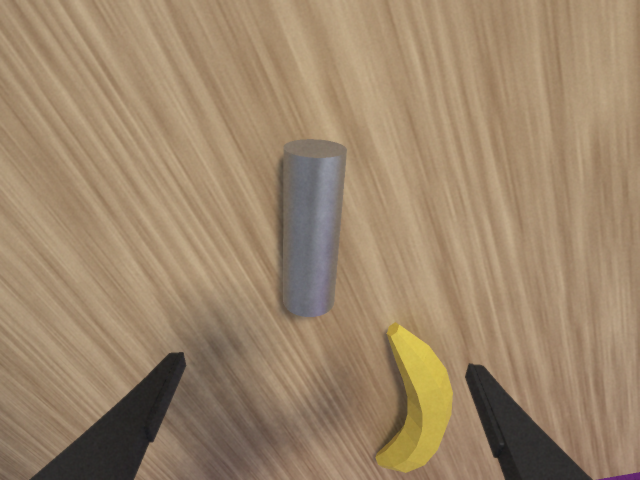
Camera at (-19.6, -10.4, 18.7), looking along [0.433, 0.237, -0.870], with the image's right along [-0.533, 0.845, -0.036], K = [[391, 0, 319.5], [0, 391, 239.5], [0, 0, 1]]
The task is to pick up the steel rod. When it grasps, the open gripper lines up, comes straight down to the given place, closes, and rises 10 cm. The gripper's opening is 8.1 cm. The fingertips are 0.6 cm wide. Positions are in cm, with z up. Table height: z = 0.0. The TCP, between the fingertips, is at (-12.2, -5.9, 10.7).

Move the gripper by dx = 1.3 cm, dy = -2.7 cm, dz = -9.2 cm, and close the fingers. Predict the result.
It's held firmly, and lifts cleanly.

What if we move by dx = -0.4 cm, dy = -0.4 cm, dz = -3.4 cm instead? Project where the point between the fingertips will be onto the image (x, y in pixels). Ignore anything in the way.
(322, 279)

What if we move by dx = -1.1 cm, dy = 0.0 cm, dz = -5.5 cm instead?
(342, 241)

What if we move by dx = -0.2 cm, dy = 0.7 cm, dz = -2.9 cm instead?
(346, 305)

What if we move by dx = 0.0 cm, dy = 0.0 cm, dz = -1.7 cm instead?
(326, 323)

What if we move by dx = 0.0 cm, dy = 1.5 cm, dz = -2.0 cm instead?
(364, 338)

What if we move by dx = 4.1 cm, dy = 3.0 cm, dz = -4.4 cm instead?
(334, 369)

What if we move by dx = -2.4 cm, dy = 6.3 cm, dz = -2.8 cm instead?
(509, 335)
